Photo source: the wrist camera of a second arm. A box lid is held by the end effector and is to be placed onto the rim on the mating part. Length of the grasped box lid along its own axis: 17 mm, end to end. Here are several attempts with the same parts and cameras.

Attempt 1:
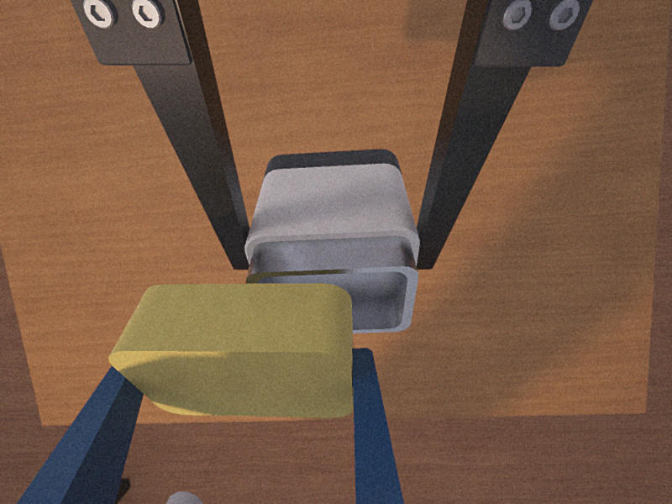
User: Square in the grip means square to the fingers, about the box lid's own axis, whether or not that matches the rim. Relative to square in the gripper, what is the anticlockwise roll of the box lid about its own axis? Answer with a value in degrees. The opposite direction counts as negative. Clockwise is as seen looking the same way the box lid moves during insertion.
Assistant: 0

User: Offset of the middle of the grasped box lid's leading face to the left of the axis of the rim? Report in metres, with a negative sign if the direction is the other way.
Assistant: 0.0206

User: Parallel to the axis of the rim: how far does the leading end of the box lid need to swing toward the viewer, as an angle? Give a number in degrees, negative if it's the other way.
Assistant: -1

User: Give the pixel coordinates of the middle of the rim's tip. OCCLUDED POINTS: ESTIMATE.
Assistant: [333, 305]

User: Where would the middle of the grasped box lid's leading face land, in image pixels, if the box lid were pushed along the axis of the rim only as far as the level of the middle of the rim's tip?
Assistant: [262, 298]

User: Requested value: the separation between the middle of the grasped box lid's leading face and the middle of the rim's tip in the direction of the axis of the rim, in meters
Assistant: 0.0088

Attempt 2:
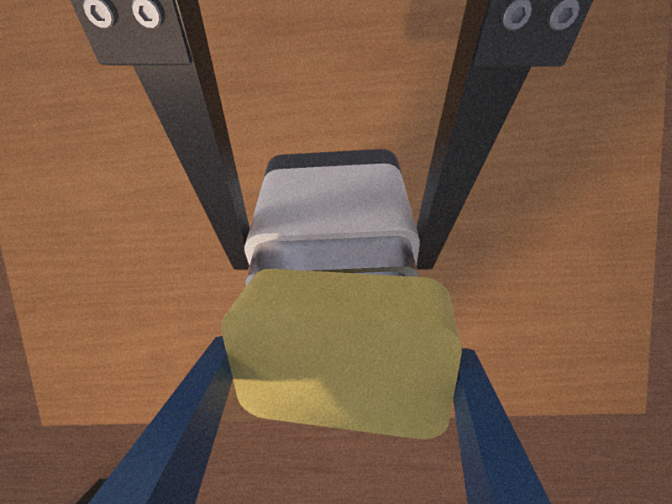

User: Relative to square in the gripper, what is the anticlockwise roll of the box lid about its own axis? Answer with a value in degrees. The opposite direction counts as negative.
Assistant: 0

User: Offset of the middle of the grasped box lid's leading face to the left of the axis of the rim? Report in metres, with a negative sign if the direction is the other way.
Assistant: -0.0035

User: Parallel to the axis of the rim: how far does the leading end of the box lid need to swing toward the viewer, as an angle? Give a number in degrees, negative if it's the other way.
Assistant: 16

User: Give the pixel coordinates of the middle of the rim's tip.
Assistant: [333, 305]

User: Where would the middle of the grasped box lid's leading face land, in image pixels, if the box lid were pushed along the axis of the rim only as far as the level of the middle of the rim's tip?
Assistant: [345, 300]

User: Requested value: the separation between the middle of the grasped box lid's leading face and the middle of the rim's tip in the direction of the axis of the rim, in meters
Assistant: 0.0092

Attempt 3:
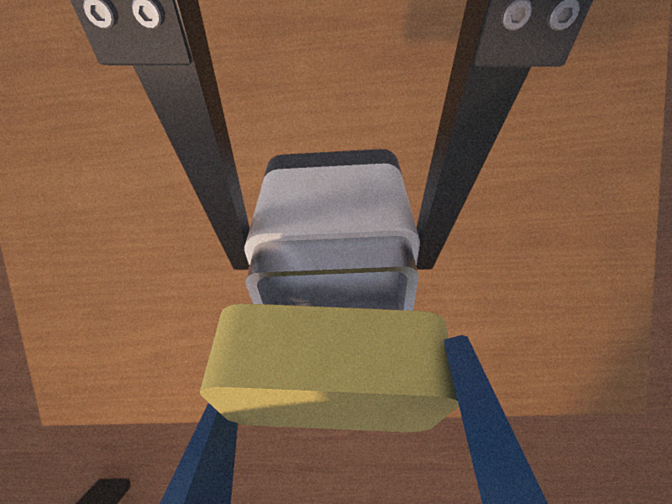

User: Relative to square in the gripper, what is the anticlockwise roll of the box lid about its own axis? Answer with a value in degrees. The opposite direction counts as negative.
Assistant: -29

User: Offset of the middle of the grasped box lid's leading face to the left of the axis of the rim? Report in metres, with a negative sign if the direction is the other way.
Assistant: 0.0004

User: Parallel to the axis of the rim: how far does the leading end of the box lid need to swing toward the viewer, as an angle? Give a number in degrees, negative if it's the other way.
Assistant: -8

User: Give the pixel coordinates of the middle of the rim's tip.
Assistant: [333, 305]

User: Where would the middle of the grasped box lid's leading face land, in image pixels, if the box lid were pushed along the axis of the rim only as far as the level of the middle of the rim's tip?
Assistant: [332, 295]

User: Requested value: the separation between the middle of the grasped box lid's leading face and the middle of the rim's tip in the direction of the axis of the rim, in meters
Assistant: 0.0140

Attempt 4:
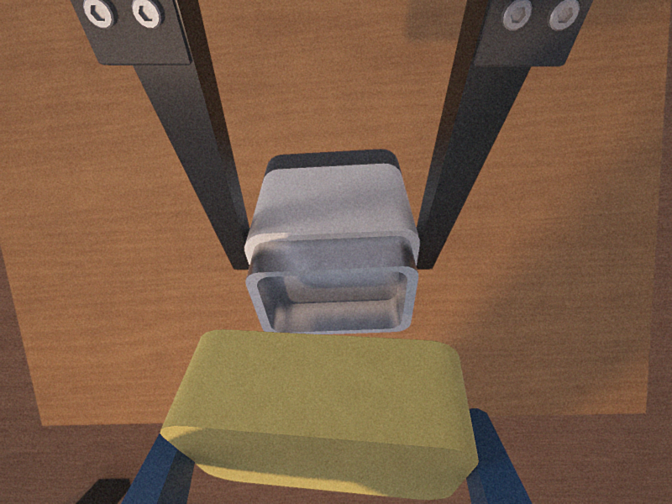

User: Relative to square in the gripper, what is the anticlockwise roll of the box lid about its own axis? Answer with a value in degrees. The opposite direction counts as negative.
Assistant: -3

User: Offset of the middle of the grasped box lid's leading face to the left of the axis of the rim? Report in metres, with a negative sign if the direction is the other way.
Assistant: 0.0012

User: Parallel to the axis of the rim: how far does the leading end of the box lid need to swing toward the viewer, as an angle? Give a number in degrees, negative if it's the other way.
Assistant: 0

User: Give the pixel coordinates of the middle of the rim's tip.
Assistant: [333, 305]

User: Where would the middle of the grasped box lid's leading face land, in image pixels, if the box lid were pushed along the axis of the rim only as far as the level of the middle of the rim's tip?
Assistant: [329, 285]

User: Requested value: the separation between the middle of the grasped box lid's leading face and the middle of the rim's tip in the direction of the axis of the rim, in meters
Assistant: 0.0260

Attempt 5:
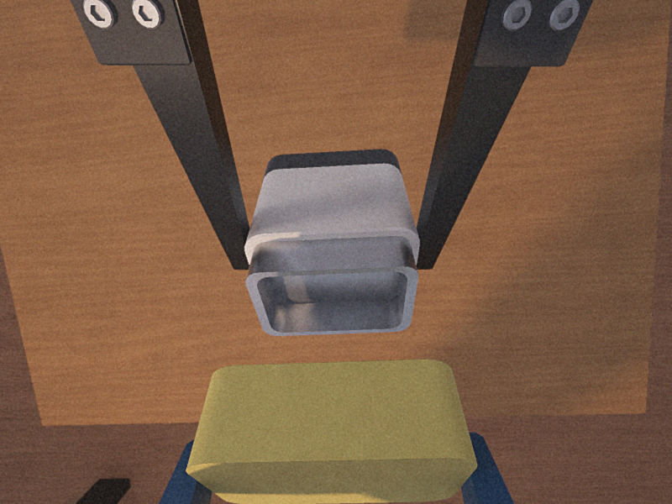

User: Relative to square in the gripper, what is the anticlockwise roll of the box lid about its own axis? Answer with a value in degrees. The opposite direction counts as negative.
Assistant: 0

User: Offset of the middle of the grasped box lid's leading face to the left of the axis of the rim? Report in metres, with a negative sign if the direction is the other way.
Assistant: 0.0000

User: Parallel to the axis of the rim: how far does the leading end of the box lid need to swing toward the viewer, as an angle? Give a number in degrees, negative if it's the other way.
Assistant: 0

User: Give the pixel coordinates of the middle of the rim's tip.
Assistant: [333, 305]

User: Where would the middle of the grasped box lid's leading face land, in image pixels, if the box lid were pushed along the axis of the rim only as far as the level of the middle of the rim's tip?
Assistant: [333, 305]

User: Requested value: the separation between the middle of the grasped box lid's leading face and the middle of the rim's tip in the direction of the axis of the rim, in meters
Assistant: 0.0269

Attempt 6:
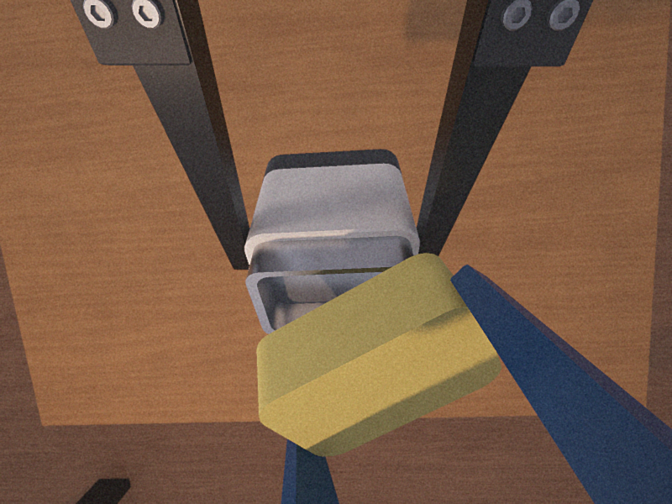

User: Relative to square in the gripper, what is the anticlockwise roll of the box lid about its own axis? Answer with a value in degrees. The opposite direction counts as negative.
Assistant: -25

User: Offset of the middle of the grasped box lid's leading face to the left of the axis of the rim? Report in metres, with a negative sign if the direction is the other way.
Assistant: -0.0086

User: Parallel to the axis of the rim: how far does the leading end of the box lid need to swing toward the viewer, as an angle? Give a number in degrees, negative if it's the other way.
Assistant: 7

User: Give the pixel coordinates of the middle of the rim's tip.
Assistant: [333, 305]

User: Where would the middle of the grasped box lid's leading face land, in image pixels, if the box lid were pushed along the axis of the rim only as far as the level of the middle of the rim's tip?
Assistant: [363, 299]

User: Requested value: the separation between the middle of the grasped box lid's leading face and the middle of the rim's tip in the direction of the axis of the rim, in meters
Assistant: 0.0113

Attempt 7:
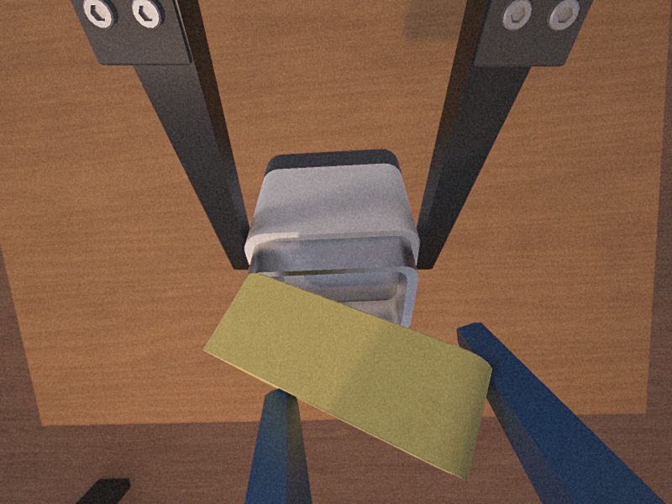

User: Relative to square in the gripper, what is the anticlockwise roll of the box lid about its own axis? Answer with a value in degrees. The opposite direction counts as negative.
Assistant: -4

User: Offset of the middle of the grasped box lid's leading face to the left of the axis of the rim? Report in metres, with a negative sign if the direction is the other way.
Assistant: -0.0067

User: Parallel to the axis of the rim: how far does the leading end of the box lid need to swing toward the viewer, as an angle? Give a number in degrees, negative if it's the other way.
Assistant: -18

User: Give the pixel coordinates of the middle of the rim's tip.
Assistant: [333, 305]

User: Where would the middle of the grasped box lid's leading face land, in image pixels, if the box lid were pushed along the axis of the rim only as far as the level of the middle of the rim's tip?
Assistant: [357, 273]

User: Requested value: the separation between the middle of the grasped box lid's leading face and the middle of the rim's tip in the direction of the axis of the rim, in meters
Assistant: 0.0186

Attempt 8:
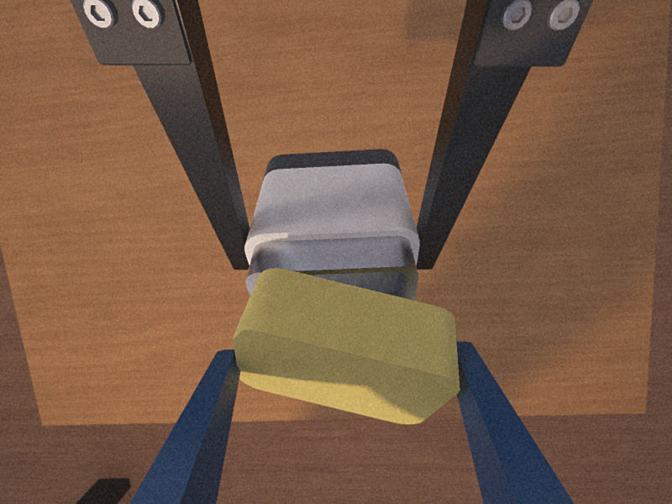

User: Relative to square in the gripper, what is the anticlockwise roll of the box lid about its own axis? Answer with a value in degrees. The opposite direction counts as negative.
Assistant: -13

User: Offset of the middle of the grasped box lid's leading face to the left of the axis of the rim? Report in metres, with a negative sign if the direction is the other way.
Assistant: -0.0039

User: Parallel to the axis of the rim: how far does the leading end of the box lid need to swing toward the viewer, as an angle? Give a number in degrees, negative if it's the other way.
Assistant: -3

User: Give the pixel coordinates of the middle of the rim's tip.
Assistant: [333, 305]

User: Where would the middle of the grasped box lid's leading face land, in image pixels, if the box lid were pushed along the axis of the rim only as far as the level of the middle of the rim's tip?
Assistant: [347, 304]

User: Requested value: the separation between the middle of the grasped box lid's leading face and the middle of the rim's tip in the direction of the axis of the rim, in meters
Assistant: 0.0064
